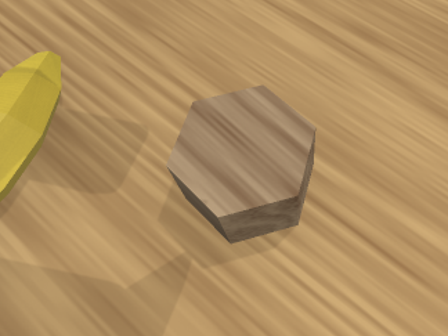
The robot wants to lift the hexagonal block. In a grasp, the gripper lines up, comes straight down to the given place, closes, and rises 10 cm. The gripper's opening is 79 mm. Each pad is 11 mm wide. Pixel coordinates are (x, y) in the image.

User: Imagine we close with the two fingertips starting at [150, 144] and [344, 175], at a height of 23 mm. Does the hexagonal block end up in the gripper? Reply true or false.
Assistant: true
